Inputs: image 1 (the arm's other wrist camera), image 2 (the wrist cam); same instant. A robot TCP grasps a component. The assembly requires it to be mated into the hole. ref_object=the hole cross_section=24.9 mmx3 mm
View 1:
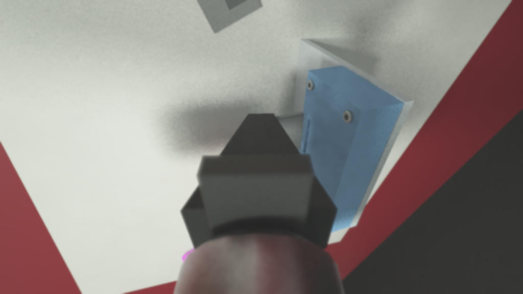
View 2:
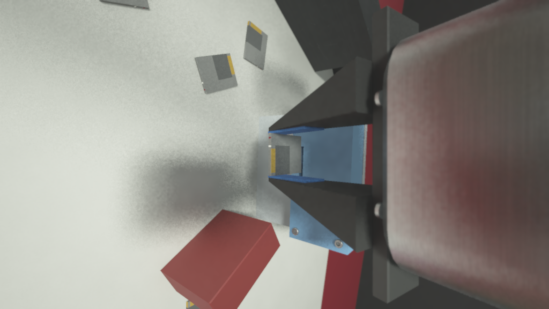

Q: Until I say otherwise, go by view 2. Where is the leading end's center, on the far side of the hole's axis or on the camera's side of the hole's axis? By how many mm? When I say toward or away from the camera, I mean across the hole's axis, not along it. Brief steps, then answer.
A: View 2: leading end at (300, 154), hole at (301, 164)
View 1: leading end at (301, 131), hole at (306, 137)
Let g be the gap along the axis, d the offset away from view 2's camera, and s the offset downward in view 2
s ≈ -6.8 mm
In view 2 it looks 0.2 mm out along the axis: 0.52 g + 0.85 d + 0.03 s = 0.2
In view 1 it looks 2.0 mm out along the axis: 0.9 g + 0.34 d + 0.26 s = 2.0
Solving: g = 5.2 mm, d = -2.7 mm
=> 2.7 mm to the camera's side
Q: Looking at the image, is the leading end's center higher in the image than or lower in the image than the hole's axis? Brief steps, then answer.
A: Leading end at (300, 154), hole at (301, 164)
Gap along the axis ≈ 5.1 mm
Pushed straight in, it lands at (304, 154)
Its miss has a component of 10.0 px up in the image
Scale that way ≈ 1.47 px/mm
Offset = 10.0 / 1.47 = 6.8 mm
=> Higher
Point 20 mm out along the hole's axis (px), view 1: (274, 144)
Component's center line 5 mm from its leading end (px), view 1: (293, 133)
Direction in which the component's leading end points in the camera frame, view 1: [0.95, -0.21, 0.25]
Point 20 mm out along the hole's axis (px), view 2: (284, 165)
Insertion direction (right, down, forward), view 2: [0.61, 0.00, 0.79]
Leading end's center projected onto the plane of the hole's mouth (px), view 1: (309, 129)
